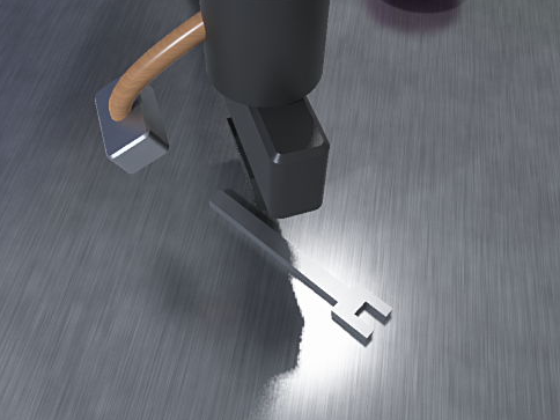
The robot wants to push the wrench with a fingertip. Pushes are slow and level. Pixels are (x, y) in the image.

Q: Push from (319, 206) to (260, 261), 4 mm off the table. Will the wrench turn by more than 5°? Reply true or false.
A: true
